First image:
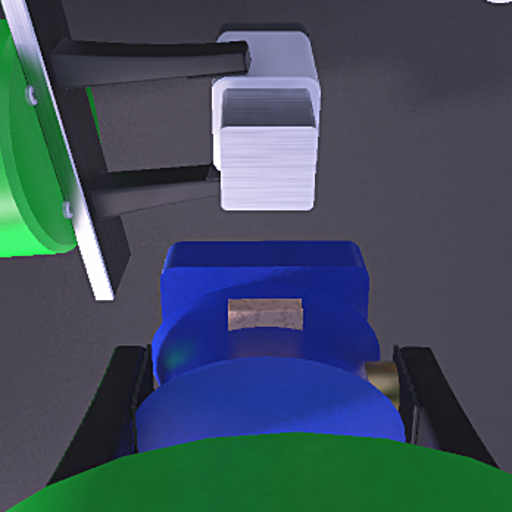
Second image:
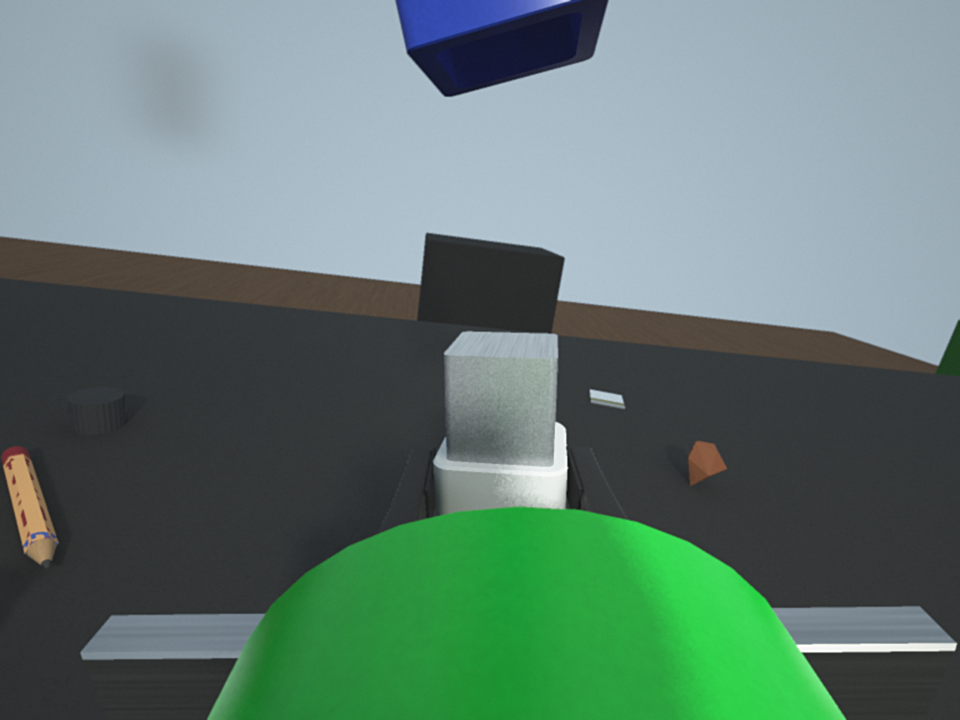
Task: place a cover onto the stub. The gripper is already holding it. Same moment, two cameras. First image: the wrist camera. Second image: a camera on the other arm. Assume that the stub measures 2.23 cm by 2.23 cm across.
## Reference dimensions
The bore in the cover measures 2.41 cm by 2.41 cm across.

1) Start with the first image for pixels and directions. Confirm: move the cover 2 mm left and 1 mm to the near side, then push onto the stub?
No. That move goes the wrong way. Tilt the cover's back end 12° to the far side, pivoting on its leading end. Move the cover 2 mm right and 1 mm to the near side. Then guide it straight on.
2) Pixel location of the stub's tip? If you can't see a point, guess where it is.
(268, 170)
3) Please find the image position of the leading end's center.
(264, 325)
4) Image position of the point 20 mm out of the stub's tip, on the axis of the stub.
(270, 215)
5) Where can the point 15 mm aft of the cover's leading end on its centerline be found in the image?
(265, 374)
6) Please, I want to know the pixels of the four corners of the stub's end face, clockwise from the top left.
(219, 126), (317, 126), (313, 210), (221, 210)
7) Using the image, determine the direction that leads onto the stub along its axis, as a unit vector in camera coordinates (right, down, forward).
[-0.01, -0.54, 0.84]
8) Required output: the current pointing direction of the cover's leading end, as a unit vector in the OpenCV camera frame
[0.00, -0.35, 0.93]
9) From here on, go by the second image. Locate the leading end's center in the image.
(511, 55)
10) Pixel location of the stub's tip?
(504, 343)
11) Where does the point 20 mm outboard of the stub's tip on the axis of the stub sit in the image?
(505, 247)
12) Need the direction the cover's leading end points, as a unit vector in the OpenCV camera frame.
[0.21, 0.95, 0.24]
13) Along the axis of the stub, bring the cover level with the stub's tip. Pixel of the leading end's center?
(508, 345)
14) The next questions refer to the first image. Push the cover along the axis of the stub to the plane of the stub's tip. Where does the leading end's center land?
(259, 173)
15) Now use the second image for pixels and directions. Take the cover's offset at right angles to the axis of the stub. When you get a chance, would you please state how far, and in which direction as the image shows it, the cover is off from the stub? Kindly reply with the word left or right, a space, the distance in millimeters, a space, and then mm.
right 1 mm
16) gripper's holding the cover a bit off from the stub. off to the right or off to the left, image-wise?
to the right
